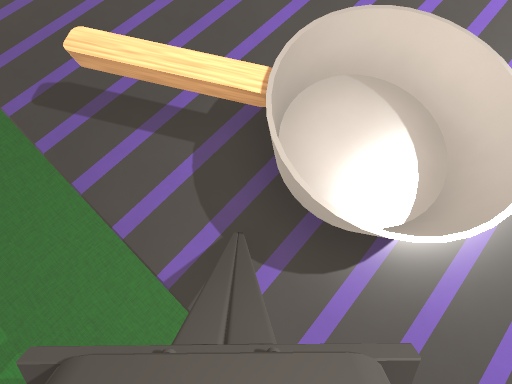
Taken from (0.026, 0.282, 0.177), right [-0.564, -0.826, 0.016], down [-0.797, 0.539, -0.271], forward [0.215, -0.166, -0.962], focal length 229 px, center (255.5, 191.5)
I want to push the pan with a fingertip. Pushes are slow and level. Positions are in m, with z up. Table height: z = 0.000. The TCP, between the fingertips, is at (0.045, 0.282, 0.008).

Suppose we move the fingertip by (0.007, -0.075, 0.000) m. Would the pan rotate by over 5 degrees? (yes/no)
no

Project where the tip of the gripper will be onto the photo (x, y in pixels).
(313, 172)

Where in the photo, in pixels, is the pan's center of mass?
(360, 131)

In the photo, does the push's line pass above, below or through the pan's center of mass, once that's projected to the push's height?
Through it

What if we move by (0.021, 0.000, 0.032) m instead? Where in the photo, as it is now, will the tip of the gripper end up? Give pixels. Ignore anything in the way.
(216, 199)

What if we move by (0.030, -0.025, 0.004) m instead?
(244, 181)

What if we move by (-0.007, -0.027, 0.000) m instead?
(274, 221)
